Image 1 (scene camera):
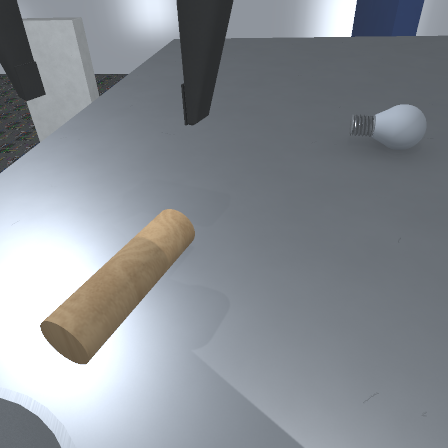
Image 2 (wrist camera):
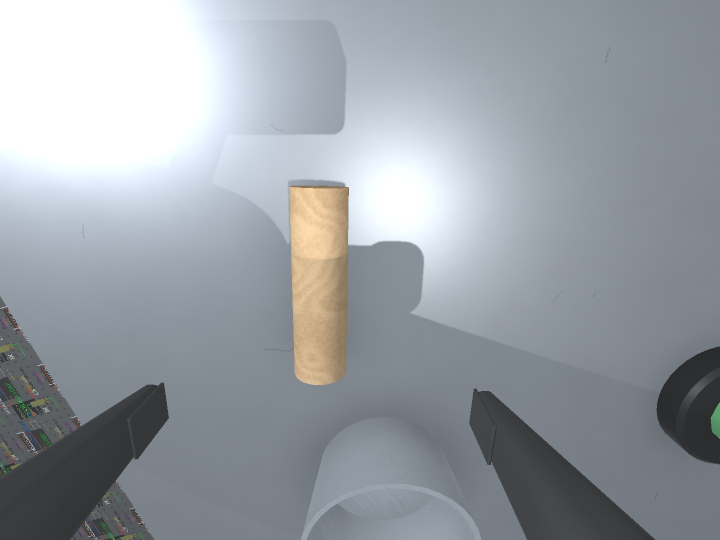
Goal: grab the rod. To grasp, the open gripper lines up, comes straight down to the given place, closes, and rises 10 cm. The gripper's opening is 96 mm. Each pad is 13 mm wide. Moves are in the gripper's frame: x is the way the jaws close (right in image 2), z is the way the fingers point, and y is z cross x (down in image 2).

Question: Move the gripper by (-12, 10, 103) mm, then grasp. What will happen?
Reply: It slips out of the fingers as they lift.

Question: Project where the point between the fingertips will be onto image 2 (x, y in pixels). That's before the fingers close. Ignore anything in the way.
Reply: (318, 308)

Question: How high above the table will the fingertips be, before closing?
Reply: 31 mm

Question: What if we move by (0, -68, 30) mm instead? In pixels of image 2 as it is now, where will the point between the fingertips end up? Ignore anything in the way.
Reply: (328, 177)

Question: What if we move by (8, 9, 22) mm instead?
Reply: (346, 387)

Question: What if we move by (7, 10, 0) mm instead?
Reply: (341, 430)

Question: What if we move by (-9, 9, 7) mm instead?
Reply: (296, 412)
